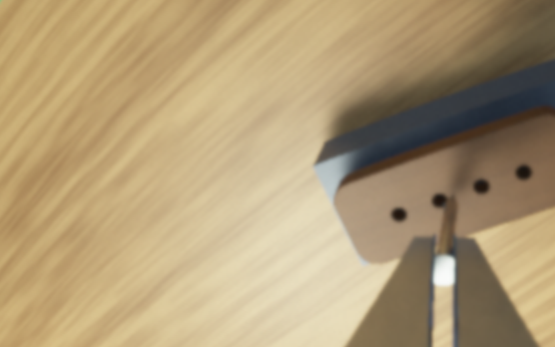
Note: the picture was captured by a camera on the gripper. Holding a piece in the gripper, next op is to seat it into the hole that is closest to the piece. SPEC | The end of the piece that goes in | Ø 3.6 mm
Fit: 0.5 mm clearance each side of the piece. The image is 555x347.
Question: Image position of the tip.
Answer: (453, 194)

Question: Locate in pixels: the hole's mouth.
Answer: (439, 200)

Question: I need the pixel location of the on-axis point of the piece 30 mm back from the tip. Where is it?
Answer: (443, 261)

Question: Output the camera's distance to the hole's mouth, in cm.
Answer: 18.3 cm

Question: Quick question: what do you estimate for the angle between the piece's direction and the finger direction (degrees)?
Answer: 7.0°

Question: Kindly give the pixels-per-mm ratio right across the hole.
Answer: 3.8

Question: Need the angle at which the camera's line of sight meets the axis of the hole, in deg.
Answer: 25.3°

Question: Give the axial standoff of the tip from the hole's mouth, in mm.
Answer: 0 mm

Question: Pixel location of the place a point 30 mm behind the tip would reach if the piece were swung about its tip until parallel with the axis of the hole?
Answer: (453, 251)

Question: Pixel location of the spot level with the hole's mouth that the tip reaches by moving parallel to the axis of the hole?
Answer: (453, 194)

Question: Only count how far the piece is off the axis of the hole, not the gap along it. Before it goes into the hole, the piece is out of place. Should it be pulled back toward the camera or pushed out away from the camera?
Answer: Pushed out

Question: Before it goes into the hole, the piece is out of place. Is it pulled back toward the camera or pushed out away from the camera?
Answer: Pulled back

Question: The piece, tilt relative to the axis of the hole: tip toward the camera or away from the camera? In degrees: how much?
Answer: Toward, 5.6°

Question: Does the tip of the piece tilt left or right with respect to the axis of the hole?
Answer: Right

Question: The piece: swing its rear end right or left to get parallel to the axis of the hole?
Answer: Right

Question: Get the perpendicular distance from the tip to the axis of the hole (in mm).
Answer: 4 mm
